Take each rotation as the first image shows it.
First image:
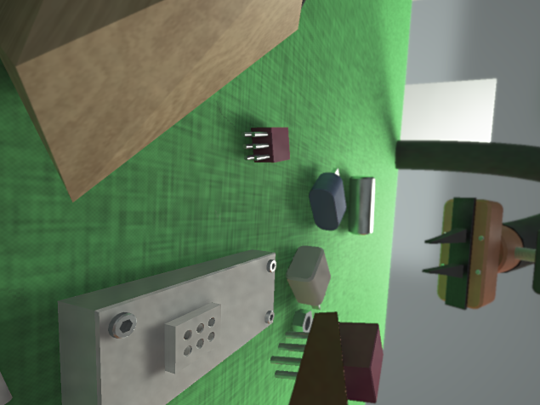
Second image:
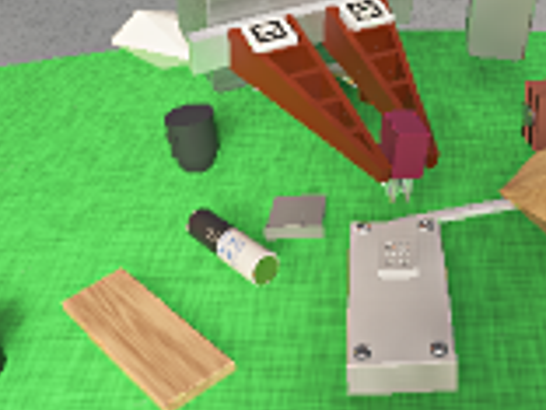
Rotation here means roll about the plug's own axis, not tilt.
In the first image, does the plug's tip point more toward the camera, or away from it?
away
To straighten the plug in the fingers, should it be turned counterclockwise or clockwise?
counterclockwise
